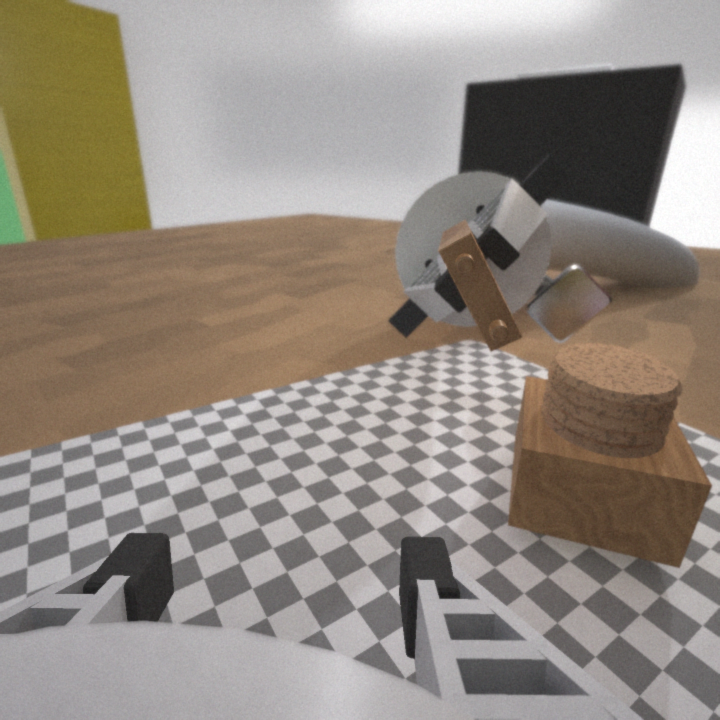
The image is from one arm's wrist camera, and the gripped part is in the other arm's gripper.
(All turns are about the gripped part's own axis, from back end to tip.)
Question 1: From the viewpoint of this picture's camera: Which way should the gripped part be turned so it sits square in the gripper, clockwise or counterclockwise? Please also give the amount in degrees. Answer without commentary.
Counterclockwise, 18°
